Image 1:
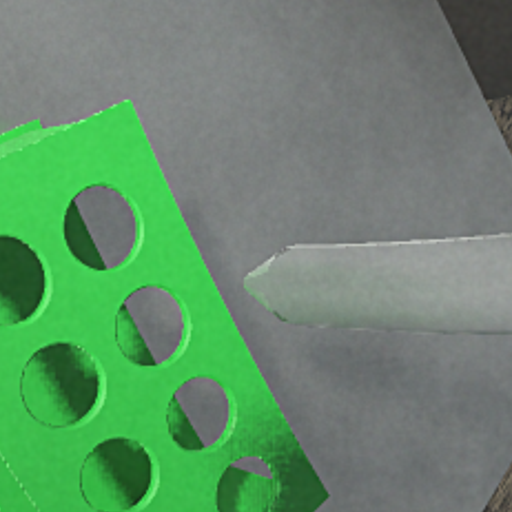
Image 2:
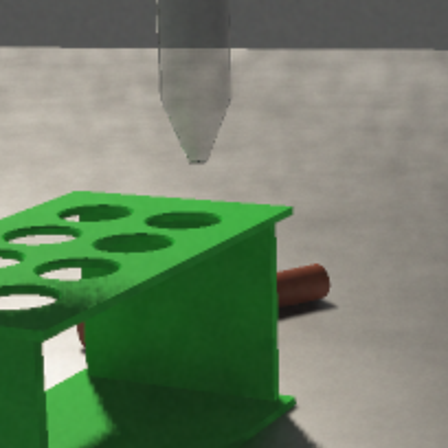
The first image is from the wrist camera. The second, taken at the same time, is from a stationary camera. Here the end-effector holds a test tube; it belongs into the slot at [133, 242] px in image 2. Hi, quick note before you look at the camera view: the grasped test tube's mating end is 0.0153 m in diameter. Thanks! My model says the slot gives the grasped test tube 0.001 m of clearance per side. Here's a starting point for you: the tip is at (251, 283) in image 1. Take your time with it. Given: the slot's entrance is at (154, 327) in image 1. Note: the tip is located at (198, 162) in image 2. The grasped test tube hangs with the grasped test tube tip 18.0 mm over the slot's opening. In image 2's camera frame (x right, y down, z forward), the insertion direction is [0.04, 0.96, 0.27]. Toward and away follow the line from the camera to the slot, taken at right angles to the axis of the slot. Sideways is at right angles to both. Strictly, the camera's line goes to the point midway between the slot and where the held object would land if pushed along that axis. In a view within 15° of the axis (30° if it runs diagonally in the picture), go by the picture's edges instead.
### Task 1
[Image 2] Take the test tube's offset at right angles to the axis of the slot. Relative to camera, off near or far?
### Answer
Near
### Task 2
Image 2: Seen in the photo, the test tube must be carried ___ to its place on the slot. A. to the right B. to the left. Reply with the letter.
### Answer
B
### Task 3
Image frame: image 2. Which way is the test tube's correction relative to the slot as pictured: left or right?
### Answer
Left
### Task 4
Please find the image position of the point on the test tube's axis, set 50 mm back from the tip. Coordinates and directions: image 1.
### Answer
(456, 286)
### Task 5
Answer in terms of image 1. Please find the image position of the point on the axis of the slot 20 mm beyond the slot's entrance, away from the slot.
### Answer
(212, 338)
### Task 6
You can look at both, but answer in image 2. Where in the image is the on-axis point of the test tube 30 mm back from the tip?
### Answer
(193, 20)
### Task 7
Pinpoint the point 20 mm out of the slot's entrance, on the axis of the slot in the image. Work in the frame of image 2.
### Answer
(129, 152)
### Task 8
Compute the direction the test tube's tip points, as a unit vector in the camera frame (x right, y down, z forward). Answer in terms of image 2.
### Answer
[0.04, 0.97, 0.25]
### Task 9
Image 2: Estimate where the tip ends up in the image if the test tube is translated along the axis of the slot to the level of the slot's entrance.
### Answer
(200, 244)
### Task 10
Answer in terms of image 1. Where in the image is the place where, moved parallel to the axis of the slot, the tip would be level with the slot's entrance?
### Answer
(197, 278)
